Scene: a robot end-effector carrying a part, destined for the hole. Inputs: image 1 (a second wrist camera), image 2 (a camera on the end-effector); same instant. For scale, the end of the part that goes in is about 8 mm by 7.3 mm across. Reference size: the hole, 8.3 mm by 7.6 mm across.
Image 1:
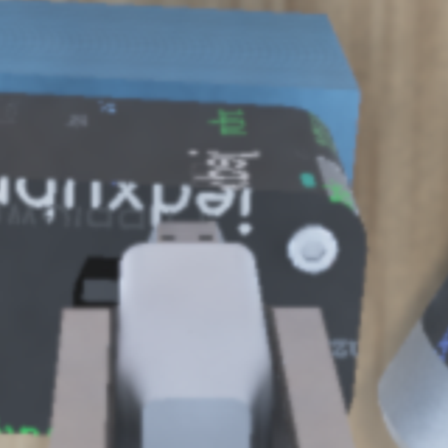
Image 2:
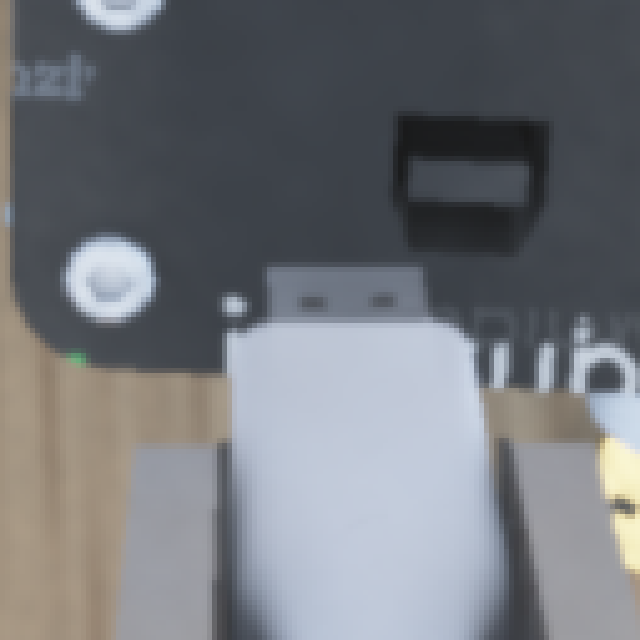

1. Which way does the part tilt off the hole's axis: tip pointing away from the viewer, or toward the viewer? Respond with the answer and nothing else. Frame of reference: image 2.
toward
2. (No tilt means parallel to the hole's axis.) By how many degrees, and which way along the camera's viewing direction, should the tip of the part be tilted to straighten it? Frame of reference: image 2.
2.1° away from the camera
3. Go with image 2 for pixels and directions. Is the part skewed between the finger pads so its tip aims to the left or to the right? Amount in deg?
left, 0.4°
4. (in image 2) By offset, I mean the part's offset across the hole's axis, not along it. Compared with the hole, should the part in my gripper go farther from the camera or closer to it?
It should go closer to the camera.
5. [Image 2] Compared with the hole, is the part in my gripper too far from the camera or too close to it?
It's too far from the camera.
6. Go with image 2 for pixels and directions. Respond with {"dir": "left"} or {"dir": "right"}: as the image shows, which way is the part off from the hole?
{"dir": "left"}
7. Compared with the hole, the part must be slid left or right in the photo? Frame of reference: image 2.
Right
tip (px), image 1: (186, 258)
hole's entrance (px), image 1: (115, 294)
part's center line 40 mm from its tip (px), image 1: (194, 410)
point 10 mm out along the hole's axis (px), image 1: (114, 329)
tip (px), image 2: (344, 331)
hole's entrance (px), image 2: (469, 186)
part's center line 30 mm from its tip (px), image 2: (363, 564)
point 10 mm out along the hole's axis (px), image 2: (479, 240)
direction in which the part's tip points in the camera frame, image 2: [-0.02, -0.40, 0.92]
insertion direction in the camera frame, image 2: [-0.01, -0.37, 0.93]
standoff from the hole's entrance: 6.7 mm
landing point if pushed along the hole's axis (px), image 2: (342, 292)
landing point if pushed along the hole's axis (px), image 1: (184, 236)
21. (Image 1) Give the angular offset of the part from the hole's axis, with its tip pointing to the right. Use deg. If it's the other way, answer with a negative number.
0.4
